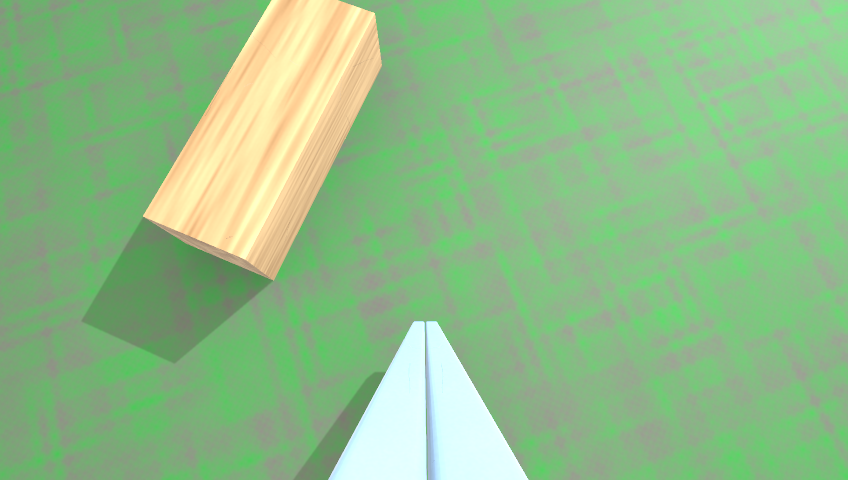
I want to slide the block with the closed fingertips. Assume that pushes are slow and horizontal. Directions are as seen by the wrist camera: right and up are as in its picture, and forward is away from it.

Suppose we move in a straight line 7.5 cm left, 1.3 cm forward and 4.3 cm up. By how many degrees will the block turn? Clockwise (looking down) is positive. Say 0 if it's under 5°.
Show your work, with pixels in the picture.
The push goes from (425, 335) to (162, 176).
In the picture, it goes mostly left.
The center of mass is at (278, 131). Projected to the push's height, it's at (280, 135).
The push's line passes below the center of mass.
Pushing left, below the center of mass, turns it clockwise.
Answer: 47

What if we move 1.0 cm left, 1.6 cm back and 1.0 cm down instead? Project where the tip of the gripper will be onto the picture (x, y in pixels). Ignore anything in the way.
(383, 390)

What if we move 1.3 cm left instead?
(374, 335)
